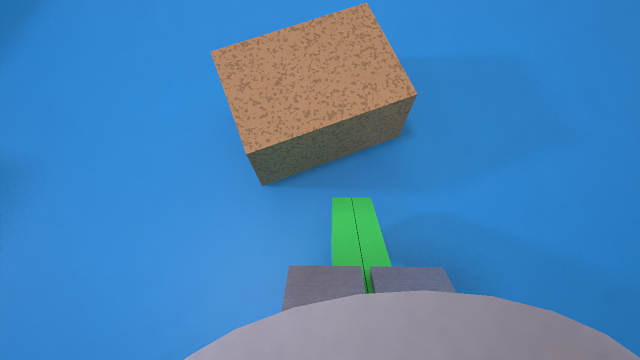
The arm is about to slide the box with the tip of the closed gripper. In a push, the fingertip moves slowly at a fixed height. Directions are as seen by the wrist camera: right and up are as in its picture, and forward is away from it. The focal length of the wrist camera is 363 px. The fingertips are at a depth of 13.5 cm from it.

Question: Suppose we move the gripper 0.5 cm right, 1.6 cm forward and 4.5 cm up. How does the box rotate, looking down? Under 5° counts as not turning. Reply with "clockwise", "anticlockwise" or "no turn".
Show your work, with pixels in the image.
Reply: The push goes from (350, 218) to (358, 106).
In the image, it goes mostly up.
The center of mass is at (312, 97). Projected to the push's height, it's at (312, 106).
The push's line passes right of the center of mass.
Pushing up, right of the center of mass, turns it counterclockwise.
Answer: anticlockwise

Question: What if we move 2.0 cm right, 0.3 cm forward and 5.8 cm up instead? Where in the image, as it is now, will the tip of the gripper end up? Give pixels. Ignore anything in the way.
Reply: (401, 65)
